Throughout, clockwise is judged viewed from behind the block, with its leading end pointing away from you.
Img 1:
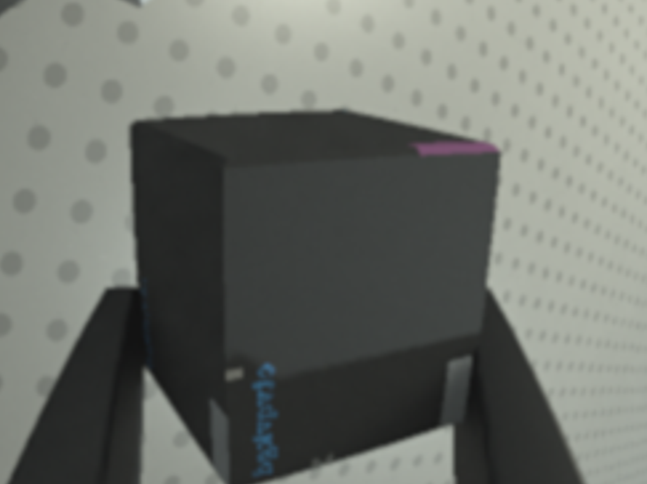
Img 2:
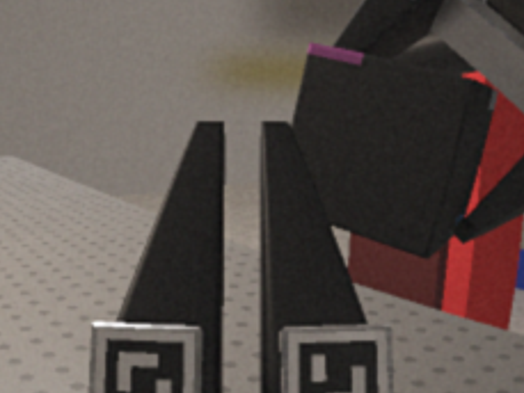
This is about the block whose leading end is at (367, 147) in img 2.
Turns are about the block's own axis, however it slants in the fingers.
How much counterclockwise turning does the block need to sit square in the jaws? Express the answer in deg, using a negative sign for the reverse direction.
28

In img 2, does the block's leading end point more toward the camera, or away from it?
toward
